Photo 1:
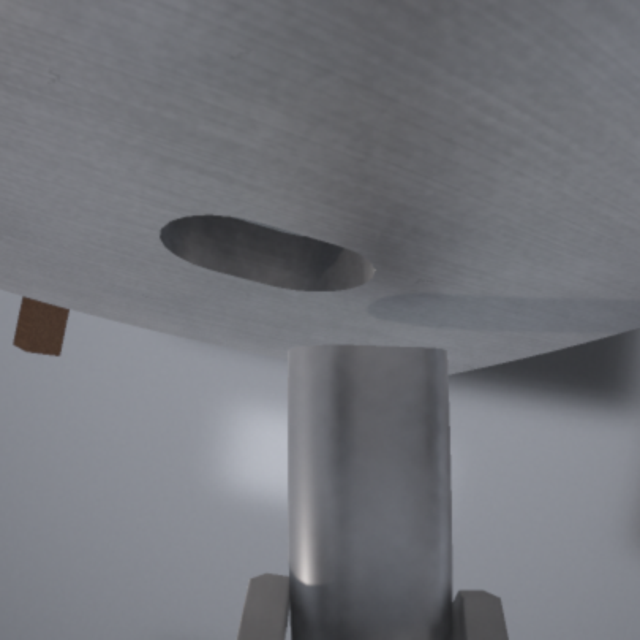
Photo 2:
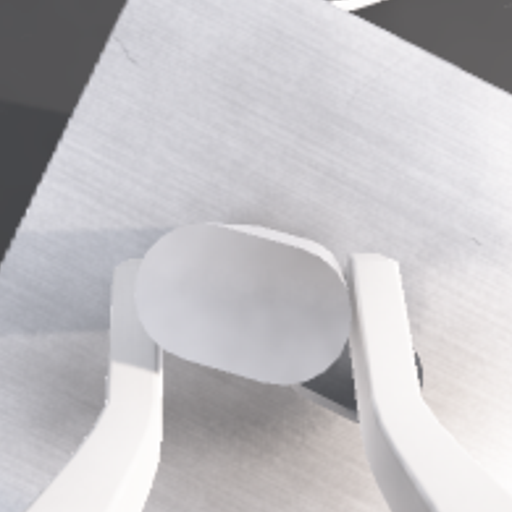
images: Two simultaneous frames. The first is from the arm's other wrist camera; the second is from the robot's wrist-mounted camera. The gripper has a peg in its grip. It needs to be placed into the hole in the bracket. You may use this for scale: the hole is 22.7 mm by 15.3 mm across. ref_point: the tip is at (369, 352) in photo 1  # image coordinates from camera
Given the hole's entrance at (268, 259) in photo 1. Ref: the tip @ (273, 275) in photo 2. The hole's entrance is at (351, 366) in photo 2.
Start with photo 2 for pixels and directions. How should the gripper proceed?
Tilt the peg's back end 4.0 degrees to the right and 4.8 degrees toward the bottom of the picture, pivoting on its tip. Turn it 11.6 degrees clockwise, as seen from its back end. Shift the peg 12.1 mm to the right and 14.9 mm toward the bottom of the picture. Then slide it straight in.
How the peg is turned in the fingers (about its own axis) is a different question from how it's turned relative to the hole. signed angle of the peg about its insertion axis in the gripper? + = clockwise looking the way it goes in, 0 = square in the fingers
+16.6°
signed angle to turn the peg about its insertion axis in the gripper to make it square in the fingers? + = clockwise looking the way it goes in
-16.6°
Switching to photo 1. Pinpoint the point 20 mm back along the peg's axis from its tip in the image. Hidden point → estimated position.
(371, 513)
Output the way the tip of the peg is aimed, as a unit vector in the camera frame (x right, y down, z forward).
[-0.01, -0.93, 0.37]
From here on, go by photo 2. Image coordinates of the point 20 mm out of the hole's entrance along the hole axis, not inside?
(366, 402)
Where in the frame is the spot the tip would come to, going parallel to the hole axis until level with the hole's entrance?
(272, 270)
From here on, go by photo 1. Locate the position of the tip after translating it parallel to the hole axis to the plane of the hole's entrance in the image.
(371, 310)
